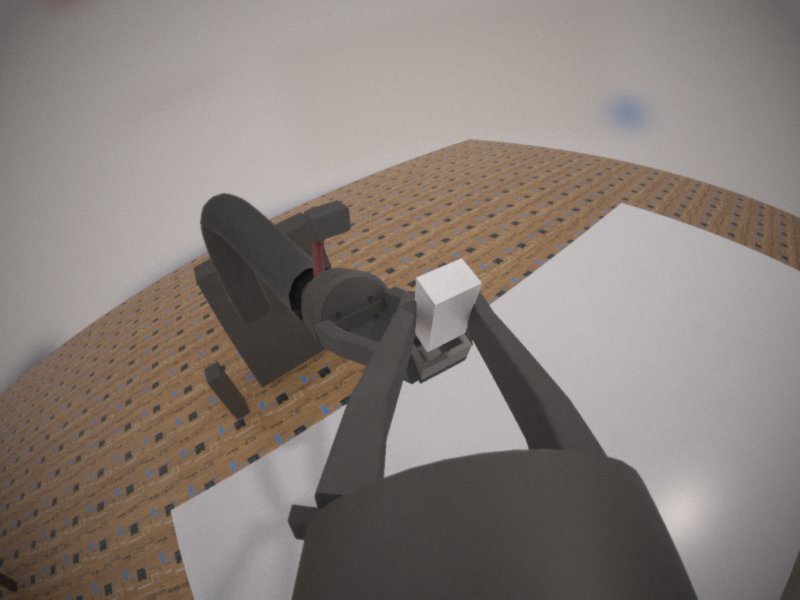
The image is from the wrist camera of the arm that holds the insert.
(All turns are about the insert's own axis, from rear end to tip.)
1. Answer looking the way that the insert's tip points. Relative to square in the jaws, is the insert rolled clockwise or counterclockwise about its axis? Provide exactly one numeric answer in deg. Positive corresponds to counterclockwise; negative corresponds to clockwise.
30

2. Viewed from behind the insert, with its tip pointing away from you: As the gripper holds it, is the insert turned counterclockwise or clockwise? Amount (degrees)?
30° counterclockwise

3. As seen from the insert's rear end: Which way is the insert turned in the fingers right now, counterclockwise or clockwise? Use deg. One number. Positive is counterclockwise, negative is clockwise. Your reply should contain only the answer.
30

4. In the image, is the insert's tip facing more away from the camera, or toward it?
Away

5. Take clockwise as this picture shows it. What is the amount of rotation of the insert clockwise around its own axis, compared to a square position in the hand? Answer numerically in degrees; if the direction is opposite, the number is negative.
-30
